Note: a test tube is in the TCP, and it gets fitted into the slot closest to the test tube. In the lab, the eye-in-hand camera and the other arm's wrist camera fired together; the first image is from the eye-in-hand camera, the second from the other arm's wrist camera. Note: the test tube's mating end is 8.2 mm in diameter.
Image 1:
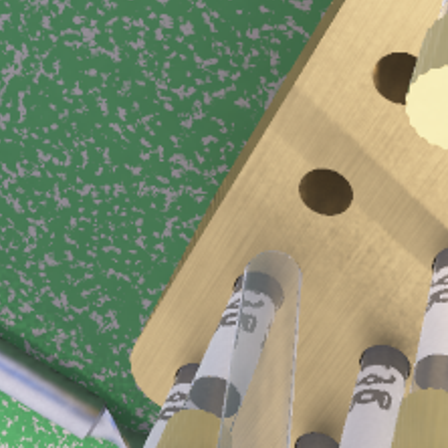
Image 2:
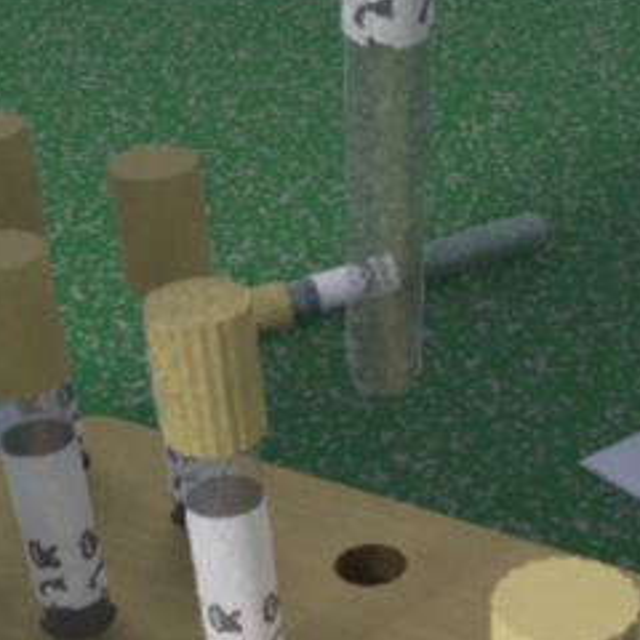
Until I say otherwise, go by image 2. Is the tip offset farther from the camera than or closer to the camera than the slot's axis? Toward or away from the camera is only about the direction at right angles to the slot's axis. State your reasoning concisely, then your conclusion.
Image 2: tip at (384, 374), slot at (370, 564)
Image 1: tip at (273, 272), slot at (325, 192)
Let g be the gap along the axis, d the offset away from image 2's camera, and s the offset to the right in image 2
s ≈ 3.1 mm
In image 2 it looks 21.3 mm out along the axis: 0.82 g + 0.58 d - 0.01 s = 21.3
In image 1 it looks -2.9 mm across the axis (right is positive): -0.92 d - 0.39 s = -2.9
Solving: g = 24.7 mm, d = 1.8 mm
=> Farther
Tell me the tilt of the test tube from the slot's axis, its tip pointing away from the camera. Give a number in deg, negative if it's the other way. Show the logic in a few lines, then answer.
If it were straight, the test tube would be seen about 62° from end-on
It's seen about 50° from end-on
Its back end leans 62 - 50 = 12° closer to the camera, so its tip points farther from the camera
=> +12
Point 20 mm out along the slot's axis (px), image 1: (296, 270)
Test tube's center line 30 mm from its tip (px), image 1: (256, 426)
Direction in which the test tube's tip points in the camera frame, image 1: [0.00, -0.33, 0.95]
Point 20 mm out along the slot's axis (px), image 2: (360, 421)
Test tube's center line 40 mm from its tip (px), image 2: (387, 29)
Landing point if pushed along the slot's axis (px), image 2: (394, 554)
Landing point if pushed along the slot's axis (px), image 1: (312, 175)
